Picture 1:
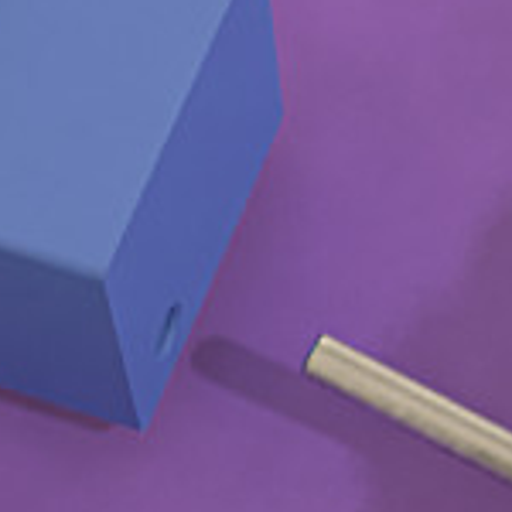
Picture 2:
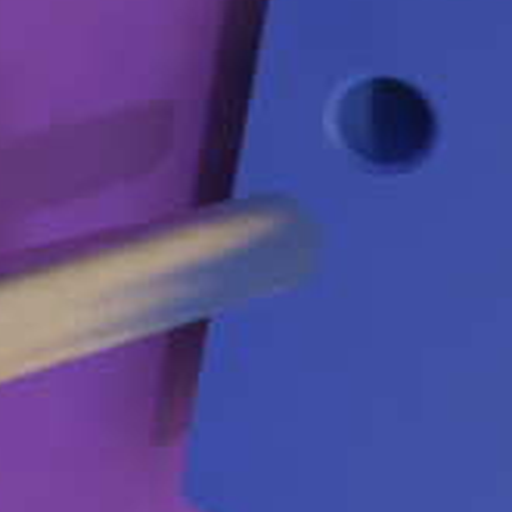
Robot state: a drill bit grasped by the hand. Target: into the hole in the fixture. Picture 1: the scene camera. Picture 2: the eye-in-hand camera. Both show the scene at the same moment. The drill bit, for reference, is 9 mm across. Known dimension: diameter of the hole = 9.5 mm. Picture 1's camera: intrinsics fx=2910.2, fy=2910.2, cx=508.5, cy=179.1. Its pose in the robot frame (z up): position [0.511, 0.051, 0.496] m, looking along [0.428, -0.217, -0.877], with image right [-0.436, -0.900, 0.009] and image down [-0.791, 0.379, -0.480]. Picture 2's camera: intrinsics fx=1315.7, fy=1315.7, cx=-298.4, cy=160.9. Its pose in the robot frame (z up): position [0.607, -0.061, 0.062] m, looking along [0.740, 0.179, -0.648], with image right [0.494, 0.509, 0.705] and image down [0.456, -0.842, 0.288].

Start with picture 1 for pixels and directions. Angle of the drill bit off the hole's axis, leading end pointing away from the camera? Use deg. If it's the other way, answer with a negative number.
-4
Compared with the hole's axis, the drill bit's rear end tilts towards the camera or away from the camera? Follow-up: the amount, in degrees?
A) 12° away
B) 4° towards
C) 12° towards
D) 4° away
D
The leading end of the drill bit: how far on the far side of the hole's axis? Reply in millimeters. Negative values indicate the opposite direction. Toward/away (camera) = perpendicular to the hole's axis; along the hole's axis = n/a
0.5
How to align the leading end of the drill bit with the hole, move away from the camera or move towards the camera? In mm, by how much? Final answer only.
towards, 0.5 mm
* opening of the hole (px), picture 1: [168, 331]
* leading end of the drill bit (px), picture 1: [310, 353]
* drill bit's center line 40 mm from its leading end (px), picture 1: [508, 457]
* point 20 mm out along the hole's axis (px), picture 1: [272, 365]
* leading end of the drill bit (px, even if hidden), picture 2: [276, 239]
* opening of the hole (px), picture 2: [379, 123]
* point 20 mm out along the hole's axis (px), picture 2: [299, 178]
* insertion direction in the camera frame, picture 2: [0.71, -0.28, 0.65]
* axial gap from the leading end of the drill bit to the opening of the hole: 25.9 mm
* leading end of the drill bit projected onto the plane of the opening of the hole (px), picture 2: [382, 161]
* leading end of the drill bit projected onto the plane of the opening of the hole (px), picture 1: [176, 310]
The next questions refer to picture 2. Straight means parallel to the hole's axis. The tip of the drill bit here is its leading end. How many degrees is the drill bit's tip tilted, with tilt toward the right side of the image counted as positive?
7°
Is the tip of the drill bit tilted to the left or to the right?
The tip is tilted to the right.
